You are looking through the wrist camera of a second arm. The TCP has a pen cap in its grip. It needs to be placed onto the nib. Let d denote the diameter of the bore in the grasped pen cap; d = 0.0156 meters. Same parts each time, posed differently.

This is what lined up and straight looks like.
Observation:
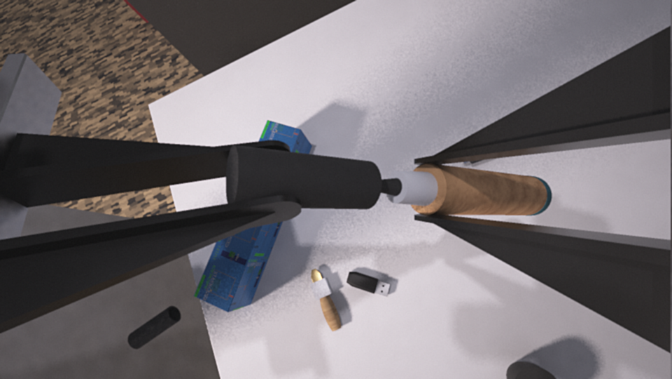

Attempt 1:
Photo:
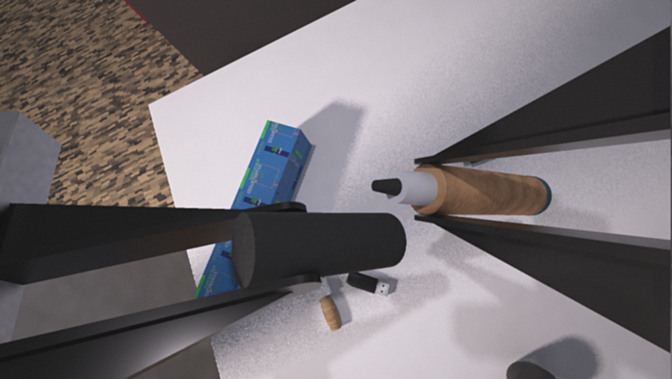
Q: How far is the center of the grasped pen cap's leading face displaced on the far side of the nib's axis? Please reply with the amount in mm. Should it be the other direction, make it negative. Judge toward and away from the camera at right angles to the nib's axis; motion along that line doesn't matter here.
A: -11

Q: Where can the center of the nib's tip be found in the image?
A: [374, 185]

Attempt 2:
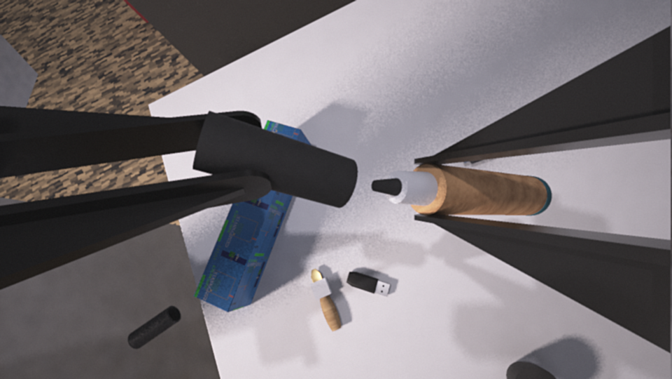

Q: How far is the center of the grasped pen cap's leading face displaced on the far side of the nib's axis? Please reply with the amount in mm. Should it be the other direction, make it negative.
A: 0

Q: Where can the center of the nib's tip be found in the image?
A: [374, 185]

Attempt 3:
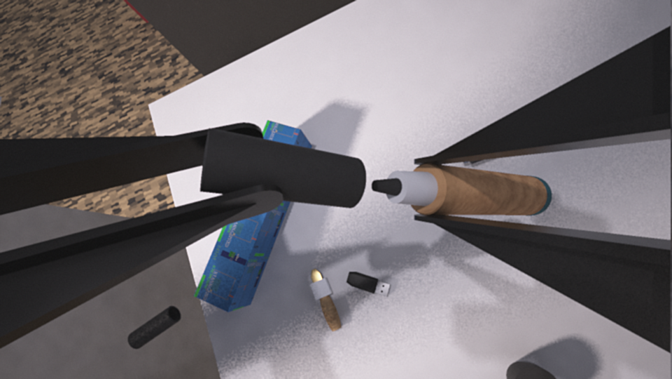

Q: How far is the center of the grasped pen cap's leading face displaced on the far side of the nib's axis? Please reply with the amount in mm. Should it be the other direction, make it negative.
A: -2

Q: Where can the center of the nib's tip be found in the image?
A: [374, 185]

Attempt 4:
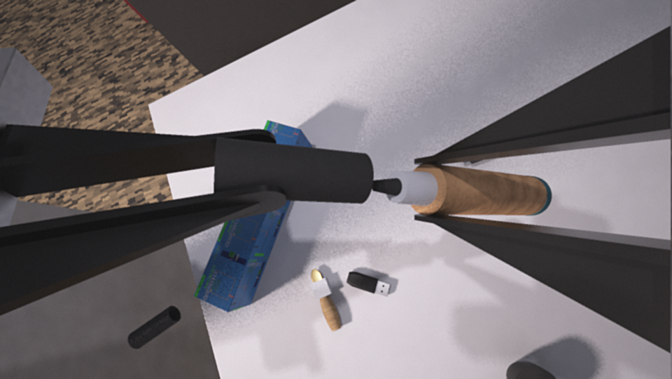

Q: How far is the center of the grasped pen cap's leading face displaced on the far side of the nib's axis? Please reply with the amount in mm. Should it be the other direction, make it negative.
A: -3

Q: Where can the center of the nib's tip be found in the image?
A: [374, 185]

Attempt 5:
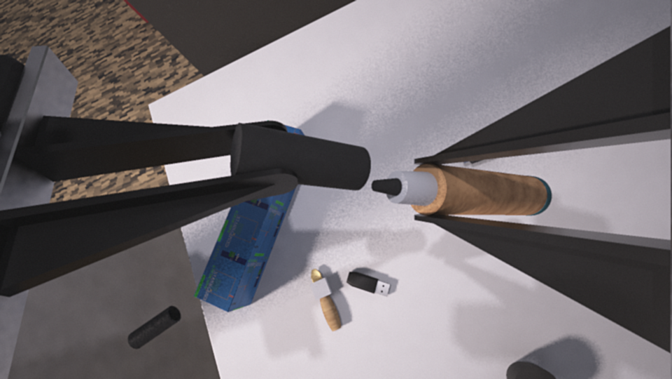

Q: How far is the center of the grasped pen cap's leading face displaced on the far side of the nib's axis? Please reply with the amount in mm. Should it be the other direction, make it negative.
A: 11

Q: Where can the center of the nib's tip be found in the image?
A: [374, 185]

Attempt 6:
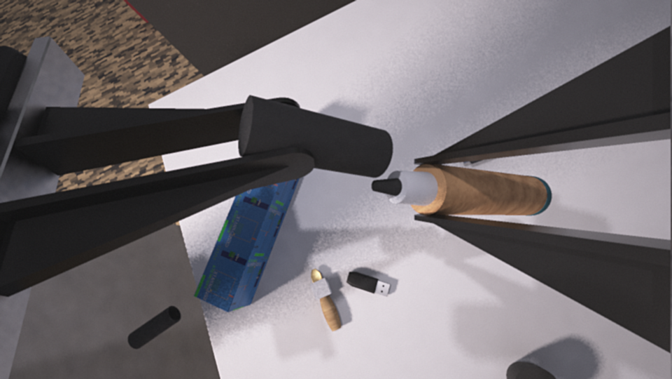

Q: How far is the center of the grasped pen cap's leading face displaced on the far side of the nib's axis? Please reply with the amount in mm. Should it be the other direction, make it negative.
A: -1

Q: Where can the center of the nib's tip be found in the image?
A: [374, 185]

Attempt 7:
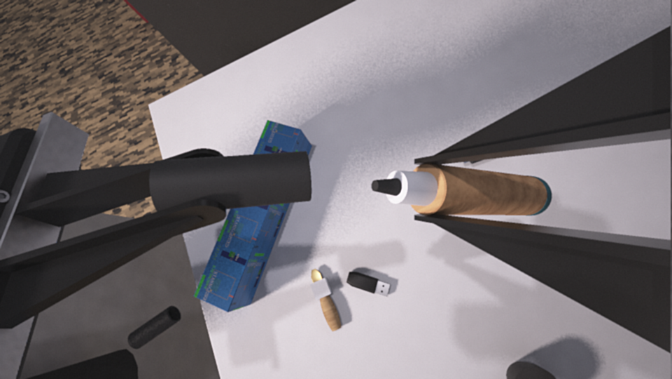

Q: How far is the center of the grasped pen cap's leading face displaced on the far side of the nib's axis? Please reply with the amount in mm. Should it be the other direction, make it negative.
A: 8

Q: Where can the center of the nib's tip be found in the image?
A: [374, 185]
